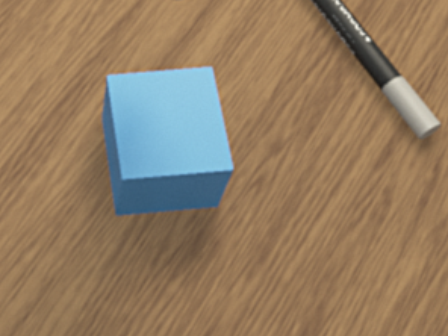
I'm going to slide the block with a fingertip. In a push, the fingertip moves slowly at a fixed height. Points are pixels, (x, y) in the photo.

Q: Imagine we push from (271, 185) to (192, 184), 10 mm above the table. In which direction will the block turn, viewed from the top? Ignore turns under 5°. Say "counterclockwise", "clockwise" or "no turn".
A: clockwise
